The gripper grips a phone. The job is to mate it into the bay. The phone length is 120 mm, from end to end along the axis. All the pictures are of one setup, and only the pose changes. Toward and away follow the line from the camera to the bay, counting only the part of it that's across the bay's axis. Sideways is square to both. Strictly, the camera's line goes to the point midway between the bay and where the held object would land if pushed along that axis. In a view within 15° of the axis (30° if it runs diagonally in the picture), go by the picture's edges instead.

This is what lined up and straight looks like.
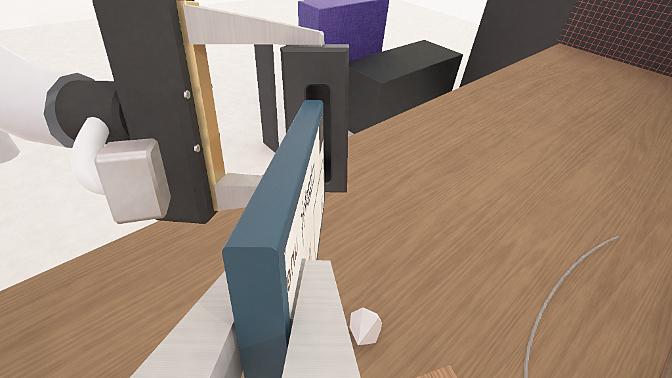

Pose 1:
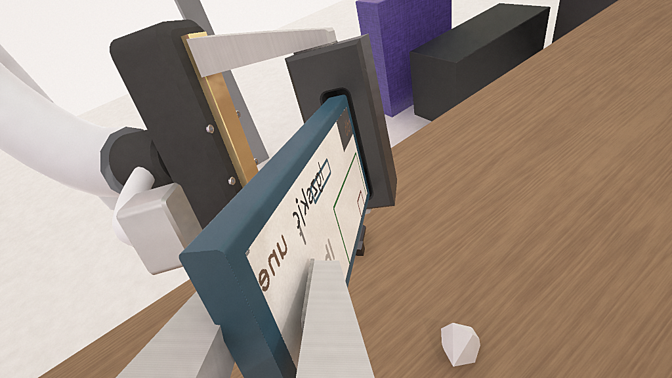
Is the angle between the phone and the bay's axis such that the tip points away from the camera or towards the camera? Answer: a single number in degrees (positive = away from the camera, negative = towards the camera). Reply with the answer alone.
0
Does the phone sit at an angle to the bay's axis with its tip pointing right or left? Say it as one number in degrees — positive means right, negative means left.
0
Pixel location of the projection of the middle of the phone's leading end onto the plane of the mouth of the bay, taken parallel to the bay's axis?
(350, 149)
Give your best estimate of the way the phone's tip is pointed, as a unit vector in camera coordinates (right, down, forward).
[0.20, -0.45, 0.87]
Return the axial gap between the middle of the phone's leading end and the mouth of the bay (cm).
0.09 cm

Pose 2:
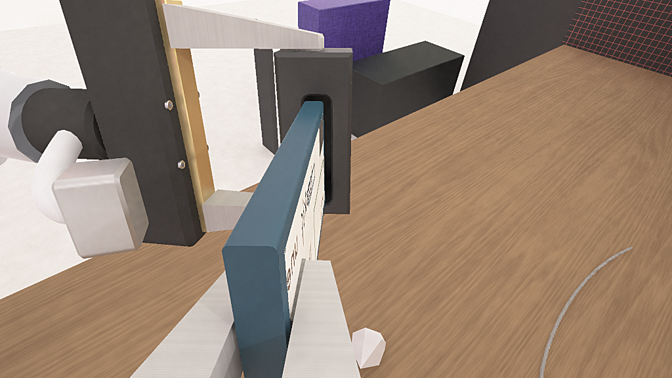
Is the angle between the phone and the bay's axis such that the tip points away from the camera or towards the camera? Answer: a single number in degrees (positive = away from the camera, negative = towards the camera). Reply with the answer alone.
0
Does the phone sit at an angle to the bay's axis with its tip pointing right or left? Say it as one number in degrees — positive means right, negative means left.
0
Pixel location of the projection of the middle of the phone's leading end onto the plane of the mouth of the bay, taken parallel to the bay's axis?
(315, 154)
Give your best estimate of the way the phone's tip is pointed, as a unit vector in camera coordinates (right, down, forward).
[0.03, -0.43, 0.90]
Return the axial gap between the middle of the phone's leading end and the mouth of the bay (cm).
0.21 cm

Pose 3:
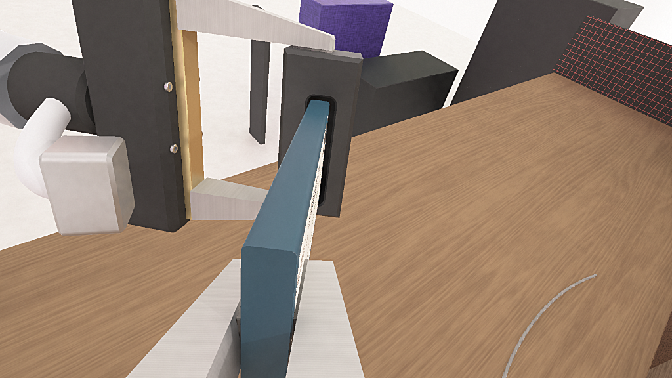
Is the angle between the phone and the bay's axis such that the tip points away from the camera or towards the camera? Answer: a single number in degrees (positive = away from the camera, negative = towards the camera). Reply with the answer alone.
0
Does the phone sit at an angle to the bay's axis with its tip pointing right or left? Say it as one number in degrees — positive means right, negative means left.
0
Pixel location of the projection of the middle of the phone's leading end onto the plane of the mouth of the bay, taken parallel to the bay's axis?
(314, 153)
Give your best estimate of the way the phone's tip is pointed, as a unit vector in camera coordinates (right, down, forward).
[0.03, -0.43, 0.90]
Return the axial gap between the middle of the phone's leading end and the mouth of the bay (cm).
0.12 cm

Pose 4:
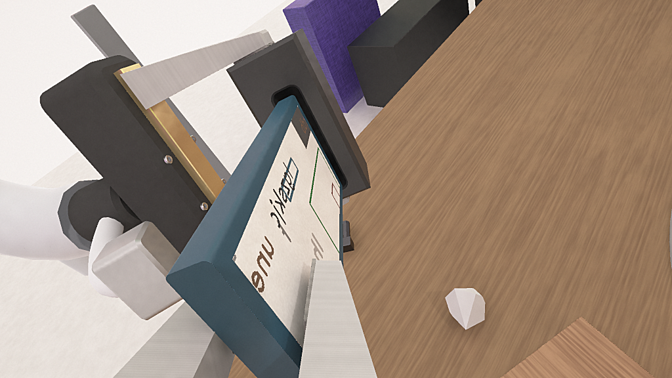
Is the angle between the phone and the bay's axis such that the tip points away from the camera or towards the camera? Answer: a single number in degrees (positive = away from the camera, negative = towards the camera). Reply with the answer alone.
0
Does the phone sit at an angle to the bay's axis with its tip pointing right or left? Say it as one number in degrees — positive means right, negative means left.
0
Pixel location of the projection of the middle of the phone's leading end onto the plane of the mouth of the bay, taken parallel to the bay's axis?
(311, 147)
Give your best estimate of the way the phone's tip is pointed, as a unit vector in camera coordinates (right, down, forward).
[0.01, -0.47, 0.88]
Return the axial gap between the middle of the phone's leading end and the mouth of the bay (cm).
0.04 cm

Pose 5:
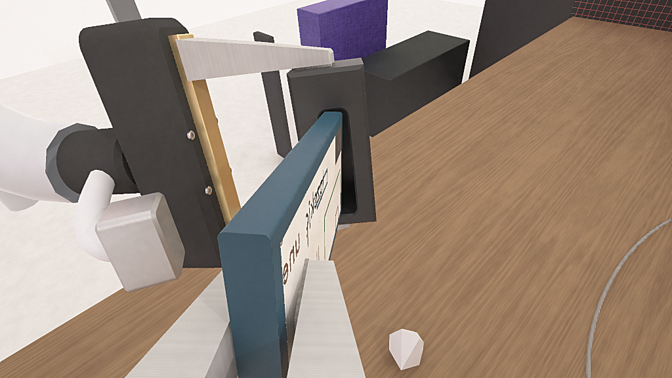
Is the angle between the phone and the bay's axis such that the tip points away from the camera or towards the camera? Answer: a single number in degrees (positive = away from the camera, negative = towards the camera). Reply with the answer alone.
3
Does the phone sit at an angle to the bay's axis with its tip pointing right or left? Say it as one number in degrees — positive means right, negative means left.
5
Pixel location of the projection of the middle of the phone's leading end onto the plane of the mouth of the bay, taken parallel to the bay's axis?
(332, 163)
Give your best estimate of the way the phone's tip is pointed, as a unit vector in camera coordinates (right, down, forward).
[0.11, -0.38, 0.92]
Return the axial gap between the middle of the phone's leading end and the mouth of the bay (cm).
0.22 cm

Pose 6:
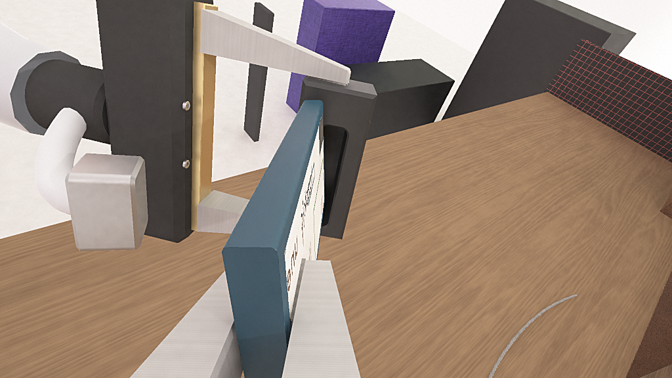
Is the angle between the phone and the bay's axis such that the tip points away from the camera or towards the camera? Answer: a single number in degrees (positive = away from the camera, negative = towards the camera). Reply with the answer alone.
0
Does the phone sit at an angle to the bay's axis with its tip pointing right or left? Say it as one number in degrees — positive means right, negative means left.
0
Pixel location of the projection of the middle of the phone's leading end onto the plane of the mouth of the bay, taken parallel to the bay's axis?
(315, 152)
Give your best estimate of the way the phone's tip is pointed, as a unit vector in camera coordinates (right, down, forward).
[0.03, -0.43, 0.90]
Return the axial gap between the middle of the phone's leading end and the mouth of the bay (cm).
0.24 cm

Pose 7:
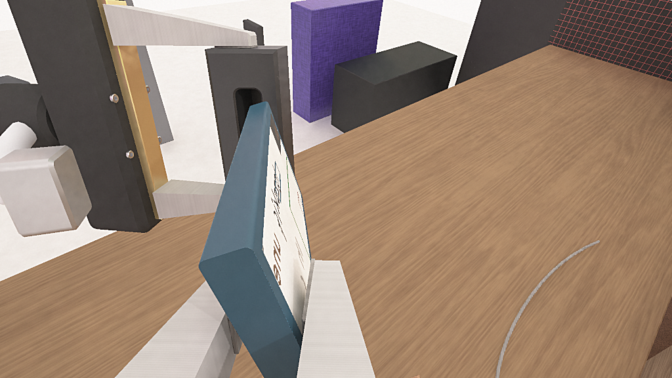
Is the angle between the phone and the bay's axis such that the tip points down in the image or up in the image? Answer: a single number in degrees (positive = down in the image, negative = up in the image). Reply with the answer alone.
0
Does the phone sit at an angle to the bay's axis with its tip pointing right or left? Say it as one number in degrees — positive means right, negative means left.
-10
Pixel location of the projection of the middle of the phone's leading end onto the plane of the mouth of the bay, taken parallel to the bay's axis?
(283, 144)
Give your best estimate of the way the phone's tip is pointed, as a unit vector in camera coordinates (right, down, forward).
[-0.16, -0.43, 0.89]
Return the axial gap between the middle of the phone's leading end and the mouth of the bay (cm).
1.84 cm
